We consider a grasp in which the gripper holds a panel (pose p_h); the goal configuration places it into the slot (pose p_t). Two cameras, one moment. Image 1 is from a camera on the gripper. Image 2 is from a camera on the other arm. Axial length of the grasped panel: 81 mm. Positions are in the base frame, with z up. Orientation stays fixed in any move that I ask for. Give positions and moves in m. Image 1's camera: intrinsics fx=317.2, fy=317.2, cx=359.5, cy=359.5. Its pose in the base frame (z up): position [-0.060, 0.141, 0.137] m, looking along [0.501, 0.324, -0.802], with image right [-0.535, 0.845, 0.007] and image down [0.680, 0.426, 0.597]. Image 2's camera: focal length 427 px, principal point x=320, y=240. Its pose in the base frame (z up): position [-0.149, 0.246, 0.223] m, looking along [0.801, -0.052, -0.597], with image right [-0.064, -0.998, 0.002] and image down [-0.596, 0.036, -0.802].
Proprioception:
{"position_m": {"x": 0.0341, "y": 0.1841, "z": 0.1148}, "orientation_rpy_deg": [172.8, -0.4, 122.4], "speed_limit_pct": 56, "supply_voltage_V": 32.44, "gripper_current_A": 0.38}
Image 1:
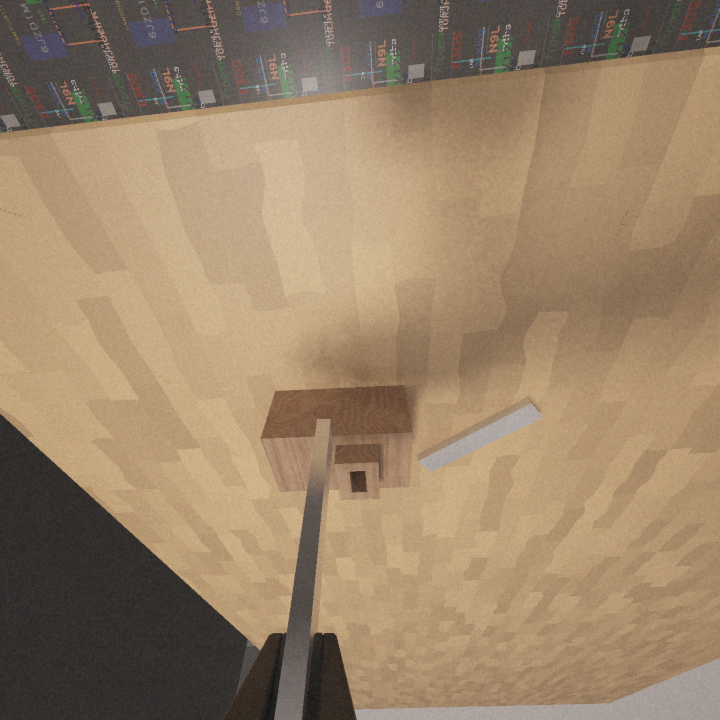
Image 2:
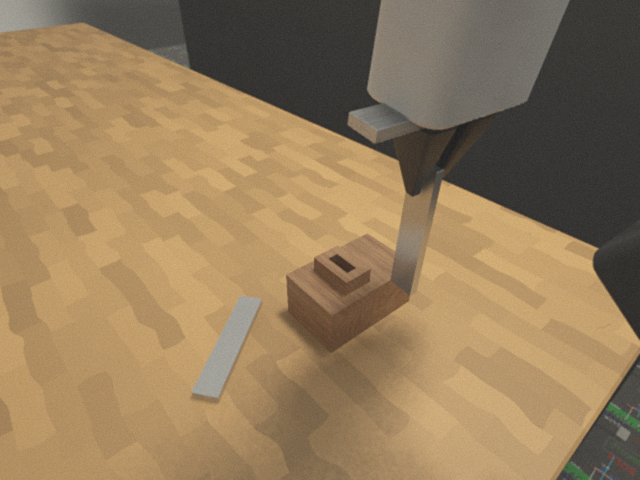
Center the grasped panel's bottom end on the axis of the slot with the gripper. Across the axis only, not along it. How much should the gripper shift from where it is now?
{"x": 0.0272, "y": 0.0337, "z": 0.0000}
